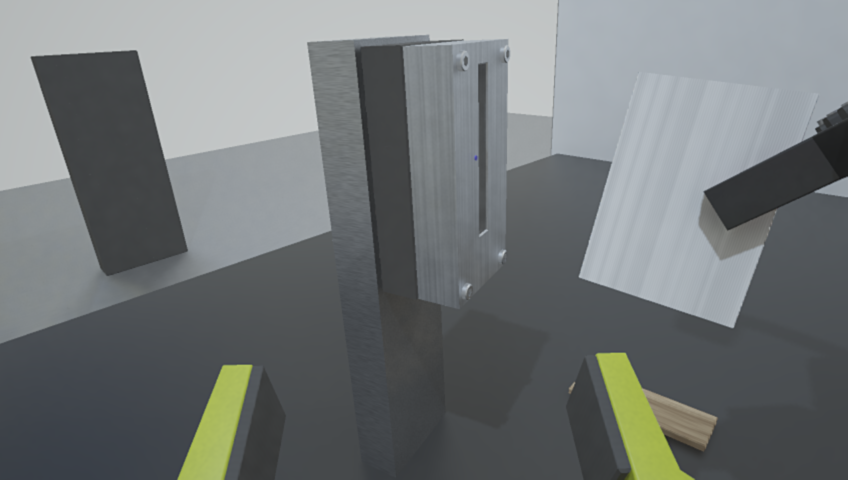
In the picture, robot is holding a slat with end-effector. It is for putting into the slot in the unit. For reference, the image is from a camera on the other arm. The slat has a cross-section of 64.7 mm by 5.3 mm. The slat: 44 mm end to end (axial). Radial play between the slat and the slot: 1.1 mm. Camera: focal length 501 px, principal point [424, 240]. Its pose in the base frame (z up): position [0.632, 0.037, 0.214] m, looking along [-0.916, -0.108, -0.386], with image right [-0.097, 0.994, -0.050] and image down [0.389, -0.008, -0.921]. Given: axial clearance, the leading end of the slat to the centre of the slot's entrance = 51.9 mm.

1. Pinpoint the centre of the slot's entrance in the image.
[483, 153]
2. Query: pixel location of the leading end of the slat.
[609, 179]
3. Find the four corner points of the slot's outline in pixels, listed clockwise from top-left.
[478, 65], [487, 63], [487, 229], [479, 235]
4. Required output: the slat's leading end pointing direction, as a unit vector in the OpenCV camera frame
[-0.83, -0.29, 0.48]
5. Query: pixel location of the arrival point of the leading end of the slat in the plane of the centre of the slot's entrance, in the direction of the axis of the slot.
[461, 165]
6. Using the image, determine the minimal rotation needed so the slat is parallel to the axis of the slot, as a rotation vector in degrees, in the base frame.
[6, -3, 3]
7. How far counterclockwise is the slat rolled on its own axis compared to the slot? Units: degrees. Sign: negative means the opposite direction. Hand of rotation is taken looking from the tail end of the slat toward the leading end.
-16
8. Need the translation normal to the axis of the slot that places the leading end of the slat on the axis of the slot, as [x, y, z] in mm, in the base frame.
[-17.1, 8.1, -0.1]
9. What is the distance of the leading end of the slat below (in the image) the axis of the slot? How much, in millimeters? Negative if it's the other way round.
4.9
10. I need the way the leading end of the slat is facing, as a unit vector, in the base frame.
[-0.47, -0.87, 0.12]
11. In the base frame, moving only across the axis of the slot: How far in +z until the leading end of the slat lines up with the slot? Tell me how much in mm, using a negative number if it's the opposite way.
-0.1
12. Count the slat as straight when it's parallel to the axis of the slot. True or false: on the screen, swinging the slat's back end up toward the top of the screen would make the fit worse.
False
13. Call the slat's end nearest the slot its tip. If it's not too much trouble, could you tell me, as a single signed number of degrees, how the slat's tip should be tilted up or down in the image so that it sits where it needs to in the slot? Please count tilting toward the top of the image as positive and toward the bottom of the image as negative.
-7°
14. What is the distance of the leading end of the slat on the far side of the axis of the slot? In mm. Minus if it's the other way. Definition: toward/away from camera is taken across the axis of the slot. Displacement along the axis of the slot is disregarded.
-18.3
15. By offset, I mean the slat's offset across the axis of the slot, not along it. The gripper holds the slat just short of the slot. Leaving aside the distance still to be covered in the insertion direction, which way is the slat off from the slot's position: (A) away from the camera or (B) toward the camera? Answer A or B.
B
